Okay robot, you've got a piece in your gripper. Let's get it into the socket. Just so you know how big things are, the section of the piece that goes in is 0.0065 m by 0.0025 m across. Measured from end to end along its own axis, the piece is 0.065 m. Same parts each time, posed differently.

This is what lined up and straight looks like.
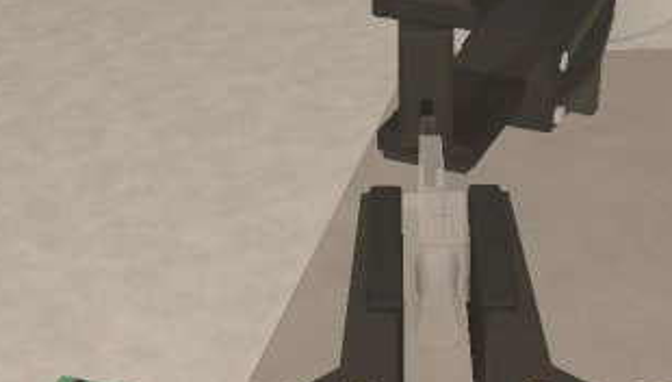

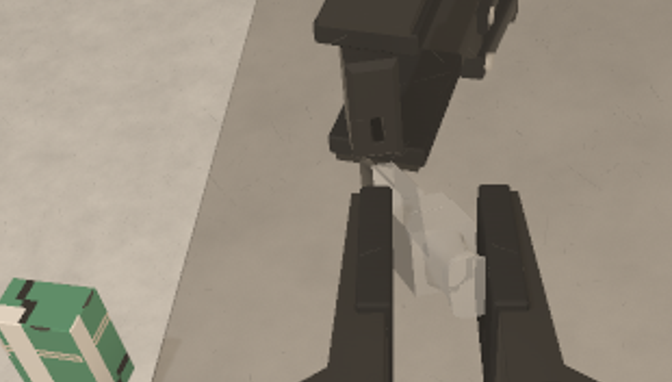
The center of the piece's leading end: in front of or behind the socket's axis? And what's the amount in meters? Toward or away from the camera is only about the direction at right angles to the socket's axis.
in front, 0.004 m
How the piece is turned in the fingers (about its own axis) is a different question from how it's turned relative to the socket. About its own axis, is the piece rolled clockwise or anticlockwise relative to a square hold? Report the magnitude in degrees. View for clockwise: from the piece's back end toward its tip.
anticlockwise, 4°
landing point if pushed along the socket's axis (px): (356, 121)
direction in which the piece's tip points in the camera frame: [-0.24, -0.35, 0.91]

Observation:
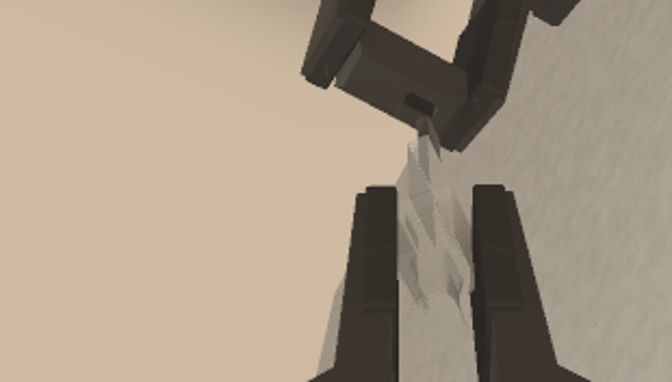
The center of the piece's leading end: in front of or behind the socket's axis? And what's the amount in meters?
behind, 0.001 m
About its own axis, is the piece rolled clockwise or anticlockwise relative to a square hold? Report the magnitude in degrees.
anticlockwise, 23°
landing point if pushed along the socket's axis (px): (428, 109)
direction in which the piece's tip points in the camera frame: [0.03, -0.56, 0.83]

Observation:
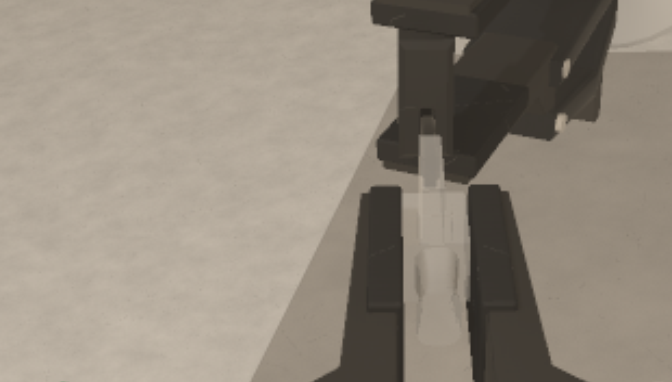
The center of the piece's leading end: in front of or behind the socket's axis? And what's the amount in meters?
0.000 m
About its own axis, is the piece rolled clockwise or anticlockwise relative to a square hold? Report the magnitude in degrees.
0°
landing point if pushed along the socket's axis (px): (427, 123)
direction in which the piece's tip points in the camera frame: [0.02, -0.56, 0.83]

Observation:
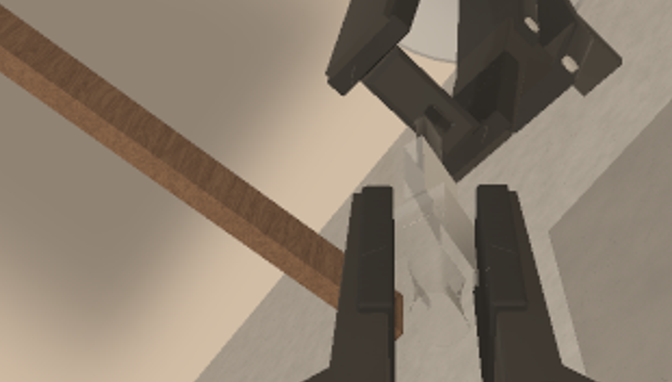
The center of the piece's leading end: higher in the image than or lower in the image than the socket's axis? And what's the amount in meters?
higher, 0.001 m
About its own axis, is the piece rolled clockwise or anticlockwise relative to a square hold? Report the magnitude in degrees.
anticlockwise, 32°
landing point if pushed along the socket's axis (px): (411, 115)
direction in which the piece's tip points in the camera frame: [0.03, -0.56, 0.83]

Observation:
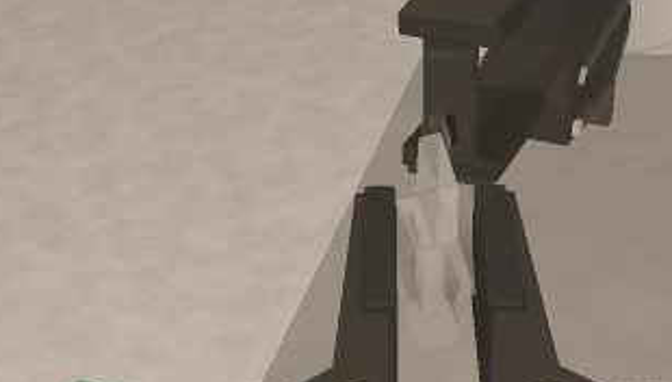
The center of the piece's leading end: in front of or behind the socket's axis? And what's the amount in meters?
in front, 0.006 m
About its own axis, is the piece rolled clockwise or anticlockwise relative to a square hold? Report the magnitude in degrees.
anticlockwise, 17°
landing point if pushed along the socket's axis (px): (438, 104)
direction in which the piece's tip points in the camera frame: [0.08, -0.57, 0.82]

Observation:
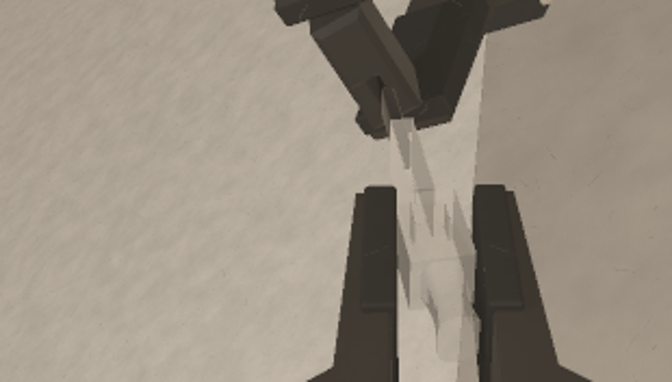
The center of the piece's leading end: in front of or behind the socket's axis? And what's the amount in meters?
in front, 0.002 m
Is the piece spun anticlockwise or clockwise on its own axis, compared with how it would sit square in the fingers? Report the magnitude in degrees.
clockwise, 1°
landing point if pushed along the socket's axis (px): (384, 83)
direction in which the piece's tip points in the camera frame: [-0.15, -0.69, 0.71]

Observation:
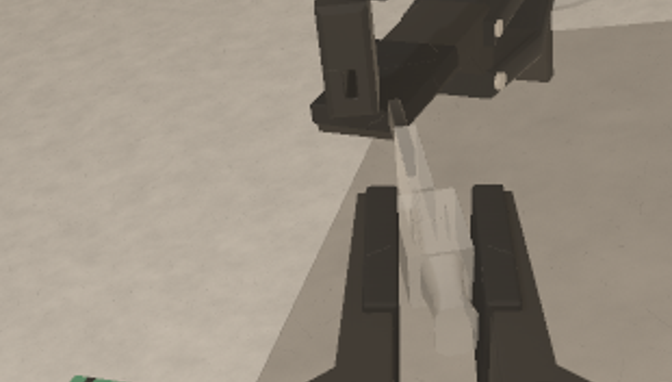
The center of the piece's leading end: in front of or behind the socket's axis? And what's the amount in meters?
in front, 0.004 m
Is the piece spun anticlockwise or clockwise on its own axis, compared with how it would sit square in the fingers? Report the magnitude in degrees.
anticlockwise, 3°
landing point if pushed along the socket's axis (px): (394, 69)
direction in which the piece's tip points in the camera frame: [-0.12, -0.64, 0.76]
